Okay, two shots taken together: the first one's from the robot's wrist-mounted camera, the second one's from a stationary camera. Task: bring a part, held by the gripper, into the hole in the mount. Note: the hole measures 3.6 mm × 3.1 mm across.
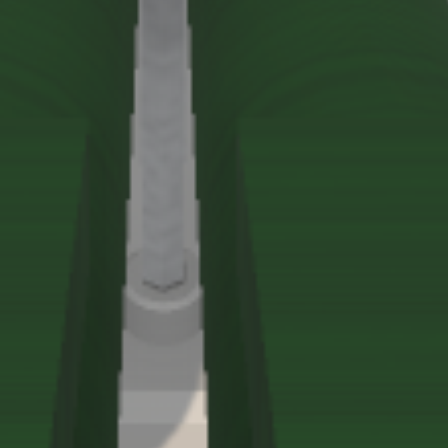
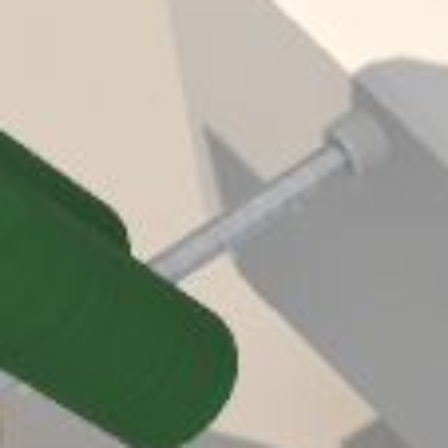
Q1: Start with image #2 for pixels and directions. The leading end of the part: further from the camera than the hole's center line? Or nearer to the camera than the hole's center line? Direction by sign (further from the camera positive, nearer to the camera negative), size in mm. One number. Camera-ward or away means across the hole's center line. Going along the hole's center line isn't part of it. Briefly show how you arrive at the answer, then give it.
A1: Image #2: tip at [338, 156], hole at [339, 154]
Image #1: tip at [162, 271], hole at [163, 272]
Let g be the gap along the axis, d the offset away from image #2's camera, and s the offset downward in image #2
s ≈ 0.0 mm
In image #2 it looks 0.1 mm out along the axis: 0.94 g + 0.33 d = 0.1
In image #1 it looks -0.1 mm across the axis (right is positive): 0.57 d - 0.83 s = -0.1
Solving: g = 0.2 mm, d = -0.2 mm
So: -0.2
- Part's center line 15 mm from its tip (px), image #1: [162, 115]
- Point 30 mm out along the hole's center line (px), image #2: [84, 323]
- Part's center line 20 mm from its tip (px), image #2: [170, 267]
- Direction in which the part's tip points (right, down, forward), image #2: [0.74, -0.53, 0.41]
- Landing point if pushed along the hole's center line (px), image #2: [339, 155]
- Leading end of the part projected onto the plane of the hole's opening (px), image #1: [162, 272]
